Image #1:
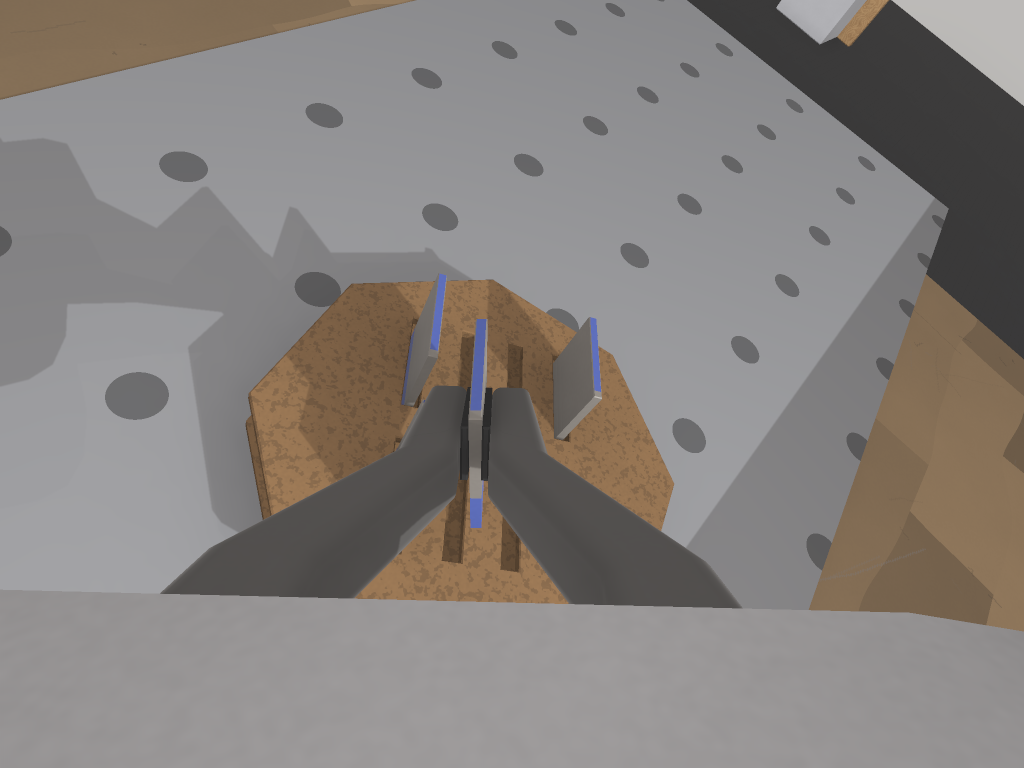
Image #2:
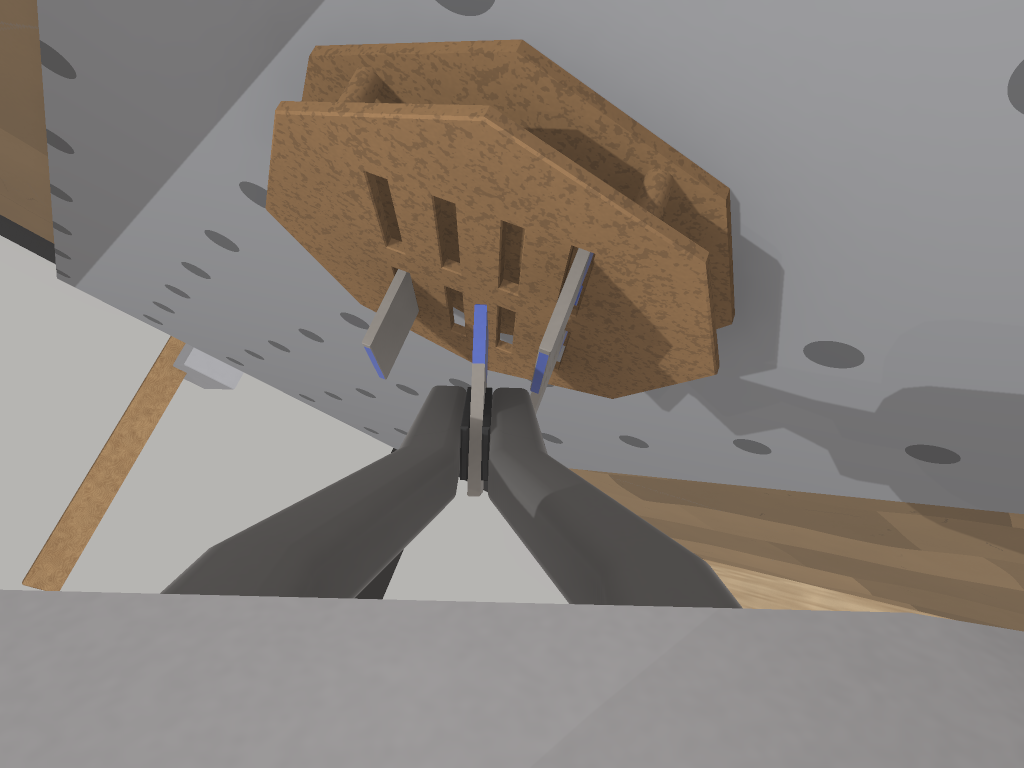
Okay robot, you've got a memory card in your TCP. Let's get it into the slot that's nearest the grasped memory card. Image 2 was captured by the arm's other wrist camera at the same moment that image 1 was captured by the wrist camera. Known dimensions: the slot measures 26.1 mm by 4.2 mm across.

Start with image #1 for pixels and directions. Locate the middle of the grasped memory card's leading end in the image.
(478, 476)
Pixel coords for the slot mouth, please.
(456, 502)
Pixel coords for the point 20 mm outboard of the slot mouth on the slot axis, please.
(487, 464)
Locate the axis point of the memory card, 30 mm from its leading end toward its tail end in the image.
(478, 373)
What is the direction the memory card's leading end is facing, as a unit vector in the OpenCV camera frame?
[-0.04, 0.69, 0.72]
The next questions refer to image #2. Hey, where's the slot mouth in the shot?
(510, 262)
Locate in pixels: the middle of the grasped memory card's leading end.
(482, 321)
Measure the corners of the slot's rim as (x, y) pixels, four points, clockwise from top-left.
(502, 221), (524, 229), (517, 295), (499, 288)
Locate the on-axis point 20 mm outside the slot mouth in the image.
(471, 352)
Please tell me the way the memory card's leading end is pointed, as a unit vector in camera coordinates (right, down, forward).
[0.03, -0.99, 0.15]
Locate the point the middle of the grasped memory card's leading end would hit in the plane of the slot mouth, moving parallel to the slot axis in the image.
(508, 262)
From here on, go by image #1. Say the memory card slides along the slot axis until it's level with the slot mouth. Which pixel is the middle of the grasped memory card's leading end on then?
(458, 501)
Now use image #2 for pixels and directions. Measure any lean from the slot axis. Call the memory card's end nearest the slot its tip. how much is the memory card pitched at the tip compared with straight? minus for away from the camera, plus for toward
+7°
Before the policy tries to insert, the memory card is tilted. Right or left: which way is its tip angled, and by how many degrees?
Left, 21 degrees
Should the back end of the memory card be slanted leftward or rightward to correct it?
It should be slanted leftward.
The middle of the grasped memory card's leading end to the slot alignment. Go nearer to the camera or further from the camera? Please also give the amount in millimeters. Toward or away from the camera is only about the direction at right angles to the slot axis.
Nearer, 0.5 mm
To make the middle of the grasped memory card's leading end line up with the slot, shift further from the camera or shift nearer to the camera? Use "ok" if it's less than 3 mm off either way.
ok
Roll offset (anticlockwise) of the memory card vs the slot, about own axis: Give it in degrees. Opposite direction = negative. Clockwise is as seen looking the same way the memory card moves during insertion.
-1
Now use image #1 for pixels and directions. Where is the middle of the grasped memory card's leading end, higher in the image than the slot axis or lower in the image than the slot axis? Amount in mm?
Higher, 0.4 mm
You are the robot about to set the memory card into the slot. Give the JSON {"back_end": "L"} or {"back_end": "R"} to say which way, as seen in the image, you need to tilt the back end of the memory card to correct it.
{"back_end": "R"}
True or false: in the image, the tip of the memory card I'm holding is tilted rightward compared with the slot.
True
